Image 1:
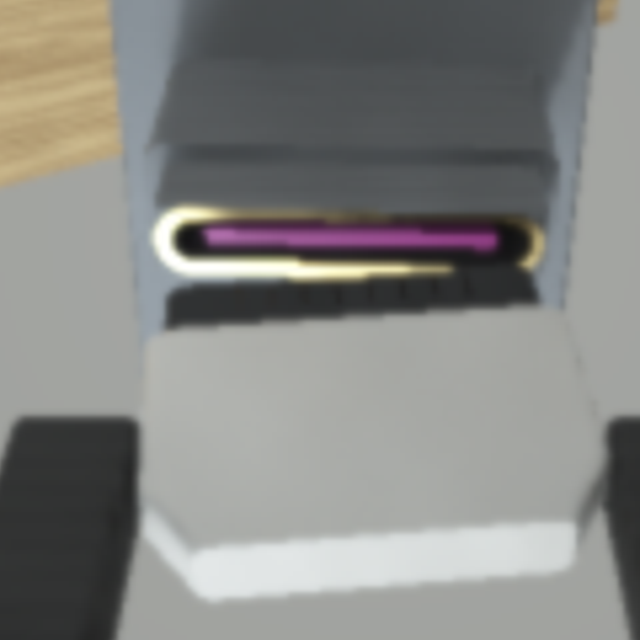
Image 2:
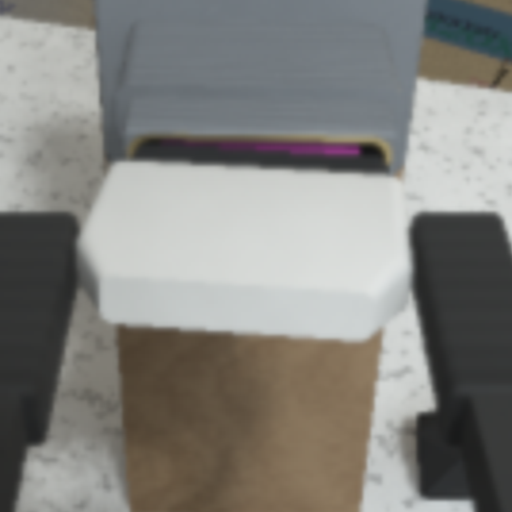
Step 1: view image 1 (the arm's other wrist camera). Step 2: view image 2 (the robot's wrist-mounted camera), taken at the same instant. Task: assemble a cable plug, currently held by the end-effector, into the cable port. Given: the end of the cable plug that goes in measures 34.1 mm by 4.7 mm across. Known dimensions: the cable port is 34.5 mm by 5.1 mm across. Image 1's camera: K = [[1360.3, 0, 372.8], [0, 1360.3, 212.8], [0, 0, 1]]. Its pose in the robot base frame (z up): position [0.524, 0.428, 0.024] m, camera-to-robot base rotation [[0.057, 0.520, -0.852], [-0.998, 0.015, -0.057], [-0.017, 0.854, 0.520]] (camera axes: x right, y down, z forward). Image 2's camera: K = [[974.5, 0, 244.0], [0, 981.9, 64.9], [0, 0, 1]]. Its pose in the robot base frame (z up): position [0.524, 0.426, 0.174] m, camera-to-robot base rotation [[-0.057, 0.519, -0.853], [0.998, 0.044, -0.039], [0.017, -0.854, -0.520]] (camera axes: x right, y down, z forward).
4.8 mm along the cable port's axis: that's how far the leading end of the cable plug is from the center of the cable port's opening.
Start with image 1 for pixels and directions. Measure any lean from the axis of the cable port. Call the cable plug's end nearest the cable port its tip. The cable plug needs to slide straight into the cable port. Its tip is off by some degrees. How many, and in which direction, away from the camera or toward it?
7 degrees, toward the camera.

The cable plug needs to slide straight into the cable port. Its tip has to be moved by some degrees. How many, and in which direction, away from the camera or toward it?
7 degrees, away from the camera.

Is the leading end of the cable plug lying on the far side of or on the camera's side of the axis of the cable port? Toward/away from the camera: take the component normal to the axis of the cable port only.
Far side

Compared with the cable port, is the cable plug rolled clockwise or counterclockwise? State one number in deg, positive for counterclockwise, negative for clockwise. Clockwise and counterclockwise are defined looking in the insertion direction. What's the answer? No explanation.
1

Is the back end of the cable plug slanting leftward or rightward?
It slants rightward.

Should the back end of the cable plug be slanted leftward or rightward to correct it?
It should be slanted leftward.

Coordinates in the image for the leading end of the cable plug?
[351, 291]

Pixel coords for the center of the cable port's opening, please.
[350, 243]

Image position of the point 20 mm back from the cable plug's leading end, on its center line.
[373, 457]

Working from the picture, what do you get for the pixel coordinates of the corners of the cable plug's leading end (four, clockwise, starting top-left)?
[167, 283], [531, 261], [527, 299], [171, 321]

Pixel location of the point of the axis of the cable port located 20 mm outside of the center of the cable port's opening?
[347, 375]

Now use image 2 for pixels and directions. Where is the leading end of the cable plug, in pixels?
[259, 164]

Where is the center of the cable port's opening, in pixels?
[259, 155]

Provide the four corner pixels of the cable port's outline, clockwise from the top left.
[136, 138], [384, 142], [380, 172], [138, 168]

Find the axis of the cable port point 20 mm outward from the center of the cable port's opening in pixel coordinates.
[262, 256]

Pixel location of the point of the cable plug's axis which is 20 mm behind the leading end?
[244, 252]

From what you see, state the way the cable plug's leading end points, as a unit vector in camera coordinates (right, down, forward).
[0.10, -0.40, 0.91]

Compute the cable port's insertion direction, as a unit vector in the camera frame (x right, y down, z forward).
[0.00, -0.52, 0.85]

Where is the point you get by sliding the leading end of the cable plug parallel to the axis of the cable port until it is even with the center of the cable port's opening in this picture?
[259, 142]

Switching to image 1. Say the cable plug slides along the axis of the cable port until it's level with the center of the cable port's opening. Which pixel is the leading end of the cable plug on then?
[352, 262]

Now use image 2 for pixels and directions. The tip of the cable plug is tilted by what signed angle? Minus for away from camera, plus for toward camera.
-8°

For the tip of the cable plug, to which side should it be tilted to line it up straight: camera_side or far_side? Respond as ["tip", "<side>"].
["tip", "camera_side"]
